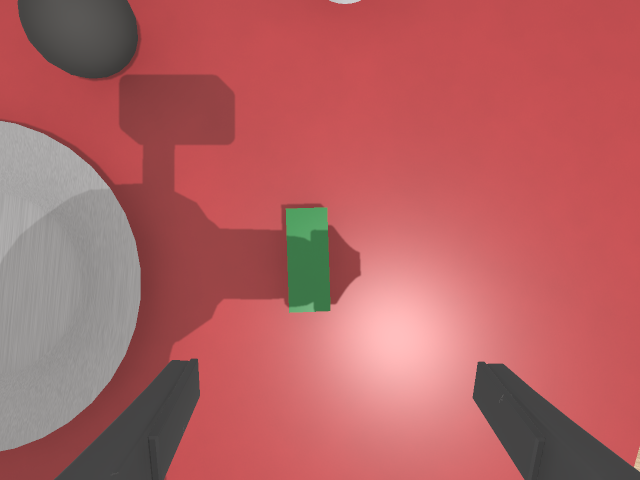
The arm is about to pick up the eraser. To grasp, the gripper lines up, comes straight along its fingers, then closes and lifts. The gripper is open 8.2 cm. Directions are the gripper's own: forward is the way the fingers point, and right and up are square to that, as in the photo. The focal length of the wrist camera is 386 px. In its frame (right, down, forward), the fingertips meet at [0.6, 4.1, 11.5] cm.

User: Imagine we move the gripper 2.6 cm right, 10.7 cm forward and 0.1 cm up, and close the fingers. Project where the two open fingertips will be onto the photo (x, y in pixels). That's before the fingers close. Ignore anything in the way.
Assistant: [298, 263] and [442, 265]

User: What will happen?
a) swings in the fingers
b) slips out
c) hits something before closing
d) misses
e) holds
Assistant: c

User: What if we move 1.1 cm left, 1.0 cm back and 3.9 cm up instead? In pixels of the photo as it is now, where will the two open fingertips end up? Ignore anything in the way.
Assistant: [133, 260] and [467, 266]

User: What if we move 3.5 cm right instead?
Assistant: [318, 378] and [587, 380]

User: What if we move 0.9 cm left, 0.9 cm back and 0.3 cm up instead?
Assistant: [156, 387] and [458, 389]

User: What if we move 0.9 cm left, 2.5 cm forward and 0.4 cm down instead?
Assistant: [195, 344] and [421, 346]

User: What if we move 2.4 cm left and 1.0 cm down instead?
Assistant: [120, 407] and [393, 408]

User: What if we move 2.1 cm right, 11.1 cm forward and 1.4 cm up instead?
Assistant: [289, 239] and [433, 242]

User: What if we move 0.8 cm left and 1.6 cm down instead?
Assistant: [174, 423] and [441, 424]
